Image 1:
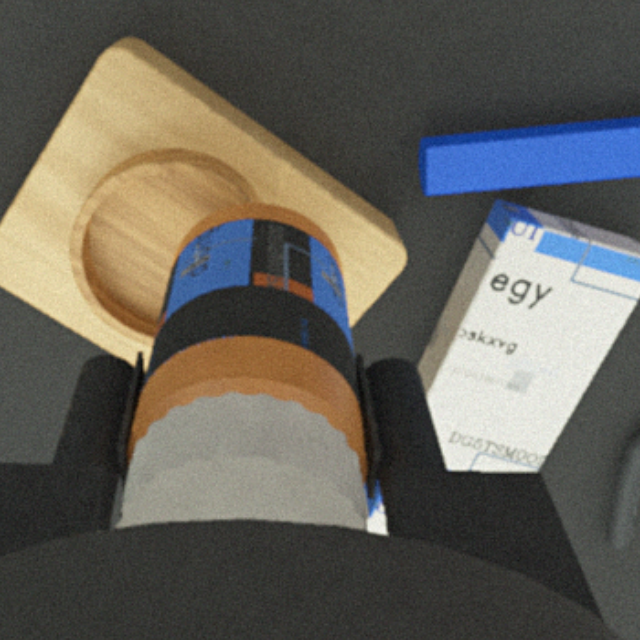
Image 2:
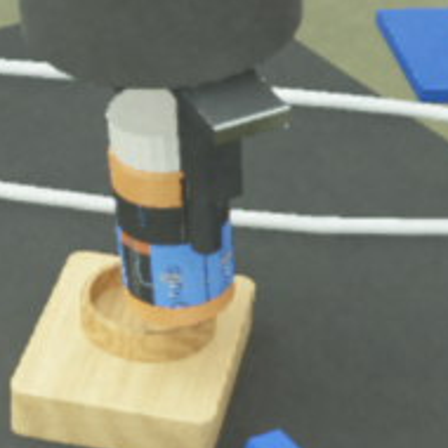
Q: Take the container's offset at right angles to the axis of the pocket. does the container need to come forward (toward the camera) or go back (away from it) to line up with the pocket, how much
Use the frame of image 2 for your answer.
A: back, 17 mm
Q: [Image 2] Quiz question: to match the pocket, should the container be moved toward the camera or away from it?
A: Away from it
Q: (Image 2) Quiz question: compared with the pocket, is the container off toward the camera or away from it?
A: Toward it
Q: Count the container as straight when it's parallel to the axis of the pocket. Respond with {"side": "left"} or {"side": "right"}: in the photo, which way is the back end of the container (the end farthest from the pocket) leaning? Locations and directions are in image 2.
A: {"side": "left"}
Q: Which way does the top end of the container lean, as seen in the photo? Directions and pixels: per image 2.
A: Left
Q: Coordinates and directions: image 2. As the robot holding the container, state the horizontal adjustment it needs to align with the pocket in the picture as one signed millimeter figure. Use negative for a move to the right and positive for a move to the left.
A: +10 mm
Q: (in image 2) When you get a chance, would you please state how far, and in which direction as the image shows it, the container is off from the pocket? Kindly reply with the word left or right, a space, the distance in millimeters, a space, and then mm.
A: right 10 mm
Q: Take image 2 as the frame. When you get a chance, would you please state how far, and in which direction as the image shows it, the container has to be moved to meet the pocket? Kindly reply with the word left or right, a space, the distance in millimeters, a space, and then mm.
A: left 10 mm
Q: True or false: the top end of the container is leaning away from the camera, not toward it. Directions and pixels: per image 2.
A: False
